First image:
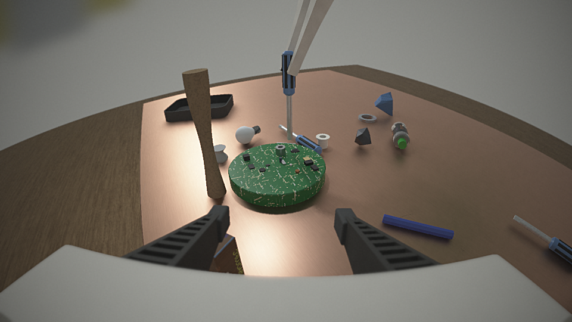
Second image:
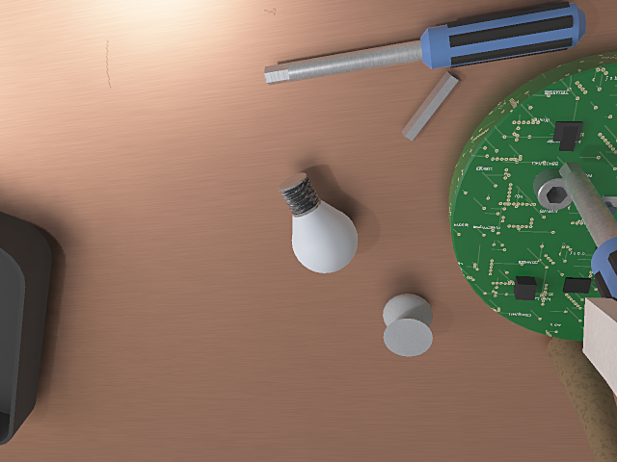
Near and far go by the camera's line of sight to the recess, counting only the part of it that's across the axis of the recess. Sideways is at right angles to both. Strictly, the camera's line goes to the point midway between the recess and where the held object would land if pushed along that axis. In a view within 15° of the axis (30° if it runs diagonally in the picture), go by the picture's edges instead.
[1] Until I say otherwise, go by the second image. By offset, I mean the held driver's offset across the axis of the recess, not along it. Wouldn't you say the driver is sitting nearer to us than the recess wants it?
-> Yes
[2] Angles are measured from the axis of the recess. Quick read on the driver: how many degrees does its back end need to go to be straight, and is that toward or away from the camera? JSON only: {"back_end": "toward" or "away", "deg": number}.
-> {"back_end": "away", "deg": 3}
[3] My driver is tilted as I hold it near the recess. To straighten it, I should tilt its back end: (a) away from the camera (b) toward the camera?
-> a
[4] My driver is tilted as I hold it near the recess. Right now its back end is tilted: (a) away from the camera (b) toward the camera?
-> b
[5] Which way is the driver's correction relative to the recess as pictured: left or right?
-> Left
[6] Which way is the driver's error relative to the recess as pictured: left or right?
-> Right
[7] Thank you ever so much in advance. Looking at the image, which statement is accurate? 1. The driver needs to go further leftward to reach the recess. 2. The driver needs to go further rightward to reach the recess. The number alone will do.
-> 1
